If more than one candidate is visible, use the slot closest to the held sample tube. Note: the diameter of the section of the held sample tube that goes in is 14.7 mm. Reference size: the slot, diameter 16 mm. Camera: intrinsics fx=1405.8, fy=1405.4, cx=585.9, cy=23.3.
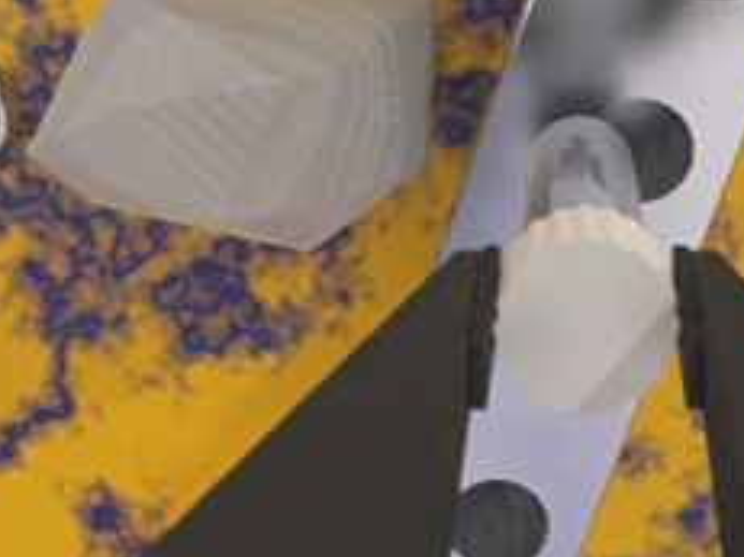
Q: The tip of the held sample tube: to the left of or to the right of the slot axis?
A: Left
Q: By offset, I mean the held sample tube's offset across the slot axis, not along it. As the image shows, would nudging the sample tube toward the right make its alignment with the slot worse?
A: No
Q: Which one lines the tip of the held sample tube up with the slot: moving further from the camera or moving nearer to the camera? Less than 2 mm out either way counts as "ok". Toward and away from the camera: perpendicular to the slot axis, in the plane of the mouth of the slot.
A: ok
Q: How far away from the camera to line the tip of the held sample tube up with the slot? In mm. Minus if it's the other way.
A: 1
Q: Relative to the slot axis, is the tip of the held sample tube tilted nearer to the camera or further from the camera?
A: Further
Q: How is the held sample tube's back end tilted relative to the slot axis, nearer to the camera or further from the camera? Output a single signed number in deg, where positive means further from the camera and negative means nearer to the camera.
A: -3
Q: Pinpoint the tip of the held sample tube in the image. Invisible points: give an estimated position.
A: x=579, y=165
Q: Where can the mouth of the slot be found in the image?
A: x=639, y=150
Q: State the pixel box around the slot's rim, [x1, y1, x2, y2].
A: [584, 97, 694, 202]
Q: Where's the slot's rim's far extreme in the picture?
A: x=641, y=202
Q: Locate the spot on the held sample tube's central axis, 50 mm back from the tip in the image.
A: x=585, y=296
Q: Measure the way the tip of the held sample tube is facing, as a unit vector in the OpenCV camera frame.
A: [-0.02, -0.17, 0.98]
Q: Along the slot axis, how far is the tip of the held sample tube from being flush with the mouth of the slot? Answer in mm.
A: 7 mm
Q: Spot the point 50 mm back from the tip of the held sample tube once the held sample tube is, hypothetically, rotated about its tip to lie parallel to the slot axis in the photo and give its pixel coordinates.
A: x=577, y=322
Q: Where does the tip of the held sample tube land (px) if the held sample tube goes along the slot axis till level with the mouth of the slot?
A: x=580, y=148
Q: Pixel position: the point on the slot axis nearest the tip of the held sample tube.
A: x=641, y=167
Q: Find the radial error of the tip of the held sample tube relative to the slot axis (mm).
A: 9 mm
